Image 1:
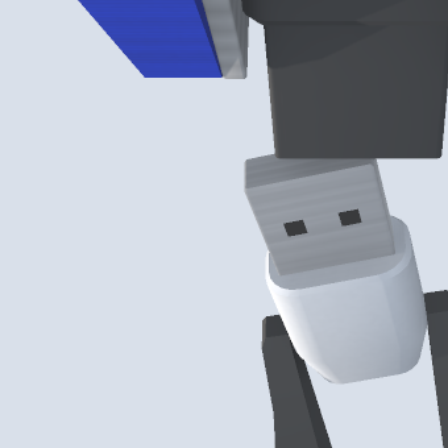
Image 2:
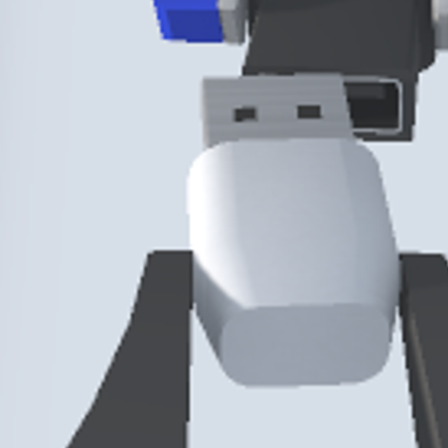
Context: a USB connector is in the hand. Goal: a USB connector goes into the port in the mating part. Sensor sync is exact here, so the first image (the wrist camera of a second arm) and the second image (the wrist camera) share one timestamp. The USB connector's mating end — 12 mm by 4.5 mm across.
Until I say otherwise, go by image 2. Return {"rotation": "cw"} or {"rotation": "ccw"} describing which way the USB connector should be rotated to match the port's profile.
{"rotation": "ccw"}
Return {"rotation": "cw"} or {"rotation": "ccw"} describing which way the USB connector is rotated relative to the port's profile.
{"rotation": "cw"}
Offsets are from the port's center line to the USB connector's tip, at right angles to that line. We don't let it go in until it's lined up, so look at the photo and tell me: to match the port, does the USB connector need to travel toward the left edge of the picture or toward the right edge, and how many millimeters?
Toward the right edge, 4.9 mm
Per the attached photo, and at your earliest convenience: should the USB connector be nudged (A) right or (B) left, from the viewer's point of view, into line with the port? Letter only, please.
A
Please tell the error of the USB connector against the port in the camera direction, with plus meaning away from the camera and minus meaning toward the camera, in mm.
-0.7 mm
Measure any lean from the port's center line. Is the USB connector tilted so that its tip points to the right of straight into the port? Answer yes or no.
no
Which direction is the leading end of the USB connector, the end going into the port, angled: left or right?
left
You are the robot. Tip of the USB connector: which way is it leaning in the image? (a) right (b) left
b
